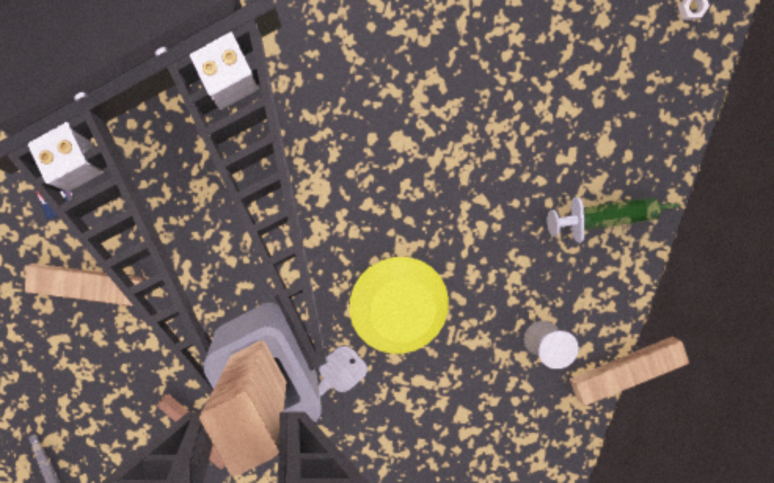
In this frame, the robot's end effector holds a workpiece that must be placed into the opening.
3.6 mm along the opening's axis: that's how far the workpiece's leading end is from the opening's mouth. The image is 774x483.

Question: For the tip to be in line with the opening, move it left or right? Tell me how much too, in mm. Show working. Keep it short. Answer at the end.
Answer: Tip at (258, 370), opening at (271, 387)
Gap along the axis ≈ 3.6 mm
Pushed straight in, it lands at (258, 366)
Its miss has a component of 14.8 px left
Scale that way ≈ 3.04 px/mm
Offset = 14.8 / 3.04 = 4.9 mm
Answer: 4.9 mm right
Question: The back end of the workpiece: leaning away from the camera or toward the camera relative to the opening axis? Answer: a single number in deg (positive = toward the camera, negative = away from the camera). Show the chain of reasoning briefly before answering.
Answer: If it were straight, the workpiece would be seen about 18° from end-on
It's seen about 13° from end-on
Its back end leans 18 - 13 = 5° toward the camera, so its tip points away from the camera
Answer: +5
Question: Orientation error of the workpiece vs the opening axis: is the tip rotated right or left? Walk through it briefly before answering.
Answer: Tip at (258, 370)
50 mm back along its center line: (246, 411)
If it were straight, that would be at (251, 429)
The difference has a component of 6.9 px left
At about 3.9 px/mm, that's 6.9 / 3.9 = 1.8 mm
Its back end leans asin(1.8 / 50) = 2° that way, so its tip points right
Answer: Right
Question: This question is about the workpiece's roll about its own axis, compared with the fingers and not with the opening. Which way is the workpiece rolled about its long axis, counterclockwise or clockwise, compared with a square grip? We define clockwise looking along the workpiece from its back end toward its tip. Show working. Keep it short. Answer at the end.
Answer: Across its tip, its midline runs from (241, 379) to (275, 361)
Square in the fingers, that would run from (238, 370) to (277, 370)
So it's rolled about 27° counterclockwise
Answer: Counterclockwise
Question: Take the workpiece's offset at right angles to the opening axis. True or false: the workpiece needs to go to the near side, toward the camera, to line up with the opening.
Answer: False
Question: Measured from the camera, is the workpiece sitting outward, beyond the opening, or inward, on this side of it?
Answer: Inward
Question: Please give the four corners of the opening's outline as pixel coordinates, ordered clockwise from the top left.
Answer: (241, 374), (277, 355), (302, 400), (266, 418)
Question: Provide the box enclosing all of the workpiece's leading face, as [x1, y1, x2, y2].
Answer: [228, 338, 287, 401]
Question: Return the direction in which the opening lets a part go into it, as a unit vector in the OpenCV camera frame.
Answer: [0.01, -0.24, 0.97]
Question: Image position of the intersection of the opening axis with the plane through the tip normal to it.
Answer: (271, 391)
